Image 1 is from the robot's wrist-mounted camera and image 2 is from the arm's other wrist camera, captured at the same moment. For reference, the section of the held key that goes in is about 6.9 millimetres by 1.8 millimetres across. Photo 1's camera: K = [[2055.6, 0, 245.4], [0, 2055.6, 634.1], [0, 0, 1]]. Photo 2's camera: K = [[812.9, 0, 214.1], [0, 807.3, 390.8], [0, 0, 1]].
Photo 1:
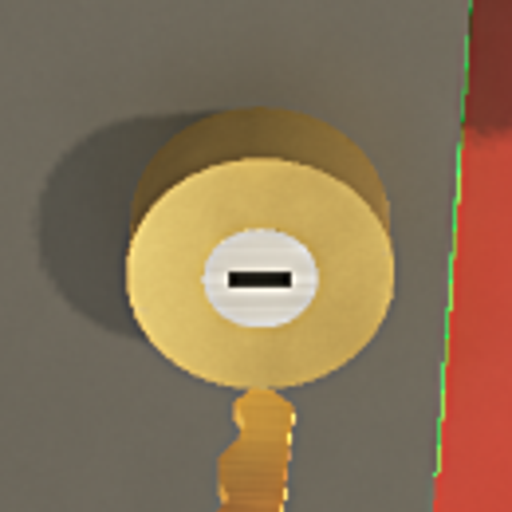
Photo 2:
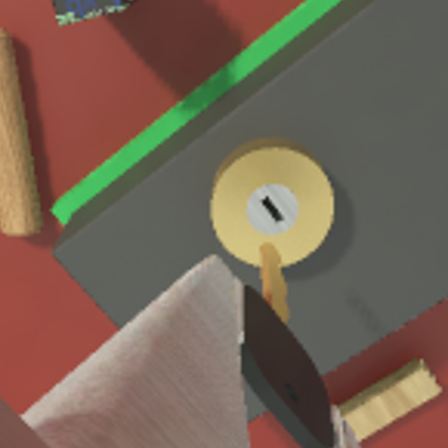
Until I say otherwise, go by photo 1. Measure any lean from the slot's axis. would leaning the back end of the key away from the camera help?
yes
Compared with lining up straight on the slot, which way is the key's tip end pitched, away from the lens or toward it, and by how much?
Away from the lens, 4°
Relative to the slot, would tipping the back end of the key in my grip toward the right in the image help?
Yes
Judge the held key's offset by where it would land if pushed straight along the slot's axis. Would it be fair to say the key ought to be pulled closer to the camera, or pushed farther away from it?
pushed
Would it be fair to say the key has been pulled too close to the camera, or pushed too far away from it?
pulled
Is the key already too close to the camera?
Yes
